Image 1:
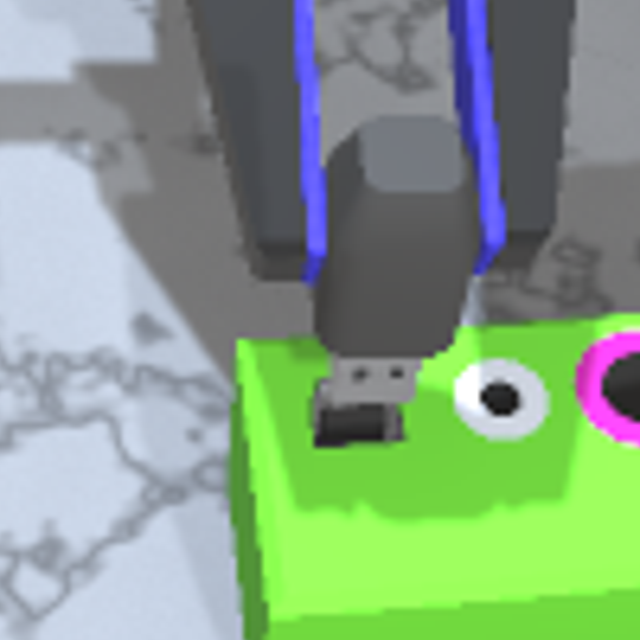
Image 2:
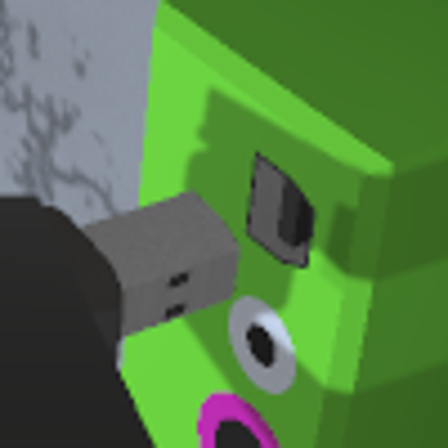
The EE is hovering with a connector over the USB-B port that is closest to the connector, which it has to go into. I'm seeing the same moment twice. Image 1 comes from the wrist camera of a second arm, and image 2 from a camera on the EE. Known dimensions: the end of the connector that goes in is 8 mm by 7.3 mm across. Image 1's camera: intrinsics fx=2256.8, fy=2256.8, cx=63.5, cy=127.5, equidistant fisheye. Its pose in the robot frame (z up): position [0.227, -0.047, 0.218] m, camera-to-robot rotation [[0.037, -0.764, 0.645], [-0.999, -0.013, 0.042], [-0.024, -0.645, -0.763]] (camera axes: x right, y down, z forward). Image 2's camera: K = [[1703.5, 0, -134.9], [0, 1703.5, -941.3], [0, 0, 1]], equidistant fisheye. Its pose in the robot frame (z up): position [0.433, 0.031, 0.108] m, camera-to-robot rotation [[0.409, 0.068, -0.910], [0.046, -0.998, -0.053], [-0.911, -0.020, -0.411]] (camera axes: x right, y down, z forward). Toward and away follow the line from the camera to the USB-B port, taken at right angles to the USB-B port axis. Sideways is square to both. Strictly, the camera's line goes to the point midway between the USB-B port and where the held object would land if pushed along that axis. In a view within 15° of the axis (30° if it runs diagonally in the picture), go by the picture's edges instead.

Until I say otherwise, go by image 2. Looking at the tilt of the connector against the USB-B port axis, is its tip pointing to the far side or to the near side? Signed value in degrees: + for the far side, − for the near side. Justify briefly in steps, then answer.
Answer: Tip at (213, 248)
10 mm back along its center line: (104, 286)
If it were straight, that would be at (106, 286)
The difference has a component of 1.9 px to the far side
At about 5.67 px/mm, that's 1.9 / 5.67 = 0.3 mm
Its tail end leans asin(0.3 / 10) = 2° that way, so its tip points to the near side
So: -2
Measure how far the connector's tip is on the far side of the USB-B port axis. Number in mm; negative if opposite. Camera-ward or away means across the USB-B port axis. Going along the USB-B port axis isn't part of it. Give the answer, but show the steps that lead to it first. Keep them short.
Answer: Image 2: tip at (213, 248), USB-B port at (280, 216)
Image 1: tip at (368, 373), USB-B port at (355, 409)
Let g be the gap along the axis, d the offset away from image 2's camera, and s the offset downward in image 2
s ≈ 0.5 mm
In image 2 it looks 5.8 mm out along the axis: 0.85 g + 0.52 d = 5.8
In image 1 it looks 0.8 mm across the axis (right is positive): 0.86 d + 0.51 s = 0.8
Solving: g = 6.4 mm, d = 0.6 mm
So: 0.6
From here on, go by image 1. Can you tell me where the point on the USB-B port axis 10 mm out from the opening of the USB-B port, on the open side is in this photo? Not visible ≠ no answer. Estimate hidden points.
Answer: (363, 353)
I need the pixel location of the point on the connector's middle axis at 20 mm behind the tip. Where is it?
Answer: (392, 254)
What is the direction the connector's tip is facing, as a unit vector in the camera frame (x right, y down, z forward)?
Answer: [0.00, 0.63, 0.78]
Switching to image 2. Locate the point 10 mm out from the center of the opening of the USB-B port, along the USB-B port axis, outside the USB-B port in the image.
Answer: (178, 254)
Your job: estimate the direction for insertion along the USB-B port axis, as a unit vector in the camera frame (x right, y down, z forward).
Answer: [0.91, 0.02, 0.41]
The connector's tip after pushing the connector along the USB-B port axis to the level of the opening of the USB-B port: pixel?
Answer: (278, 223)
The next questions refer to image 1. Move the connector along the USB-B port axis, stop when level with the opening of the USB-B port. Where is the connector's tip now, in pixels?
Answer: (363, 410)
